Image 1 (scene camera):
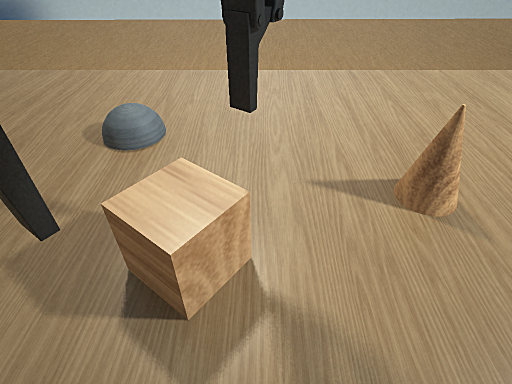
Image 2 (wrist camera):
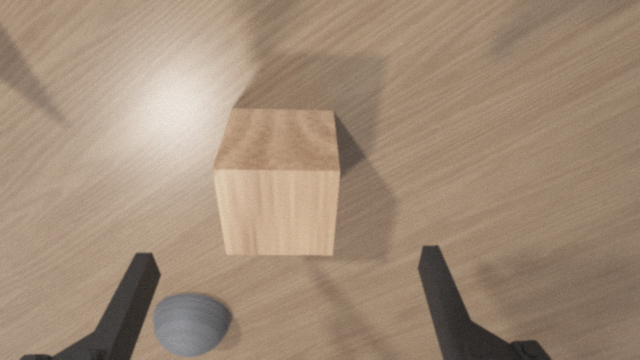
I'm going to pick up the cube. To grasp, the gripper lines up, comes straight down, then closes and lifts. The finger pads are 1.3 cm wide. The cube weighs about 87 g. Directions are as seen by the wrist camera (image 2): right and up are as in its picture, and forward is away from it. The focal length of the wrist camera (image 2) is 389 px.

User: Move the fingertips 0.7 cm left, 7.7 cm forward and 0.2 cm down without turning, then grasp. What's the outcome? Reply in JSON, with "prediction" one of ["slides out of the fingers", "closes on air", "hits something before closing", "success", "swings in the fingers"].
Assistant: {"prediction": "closes on air"}
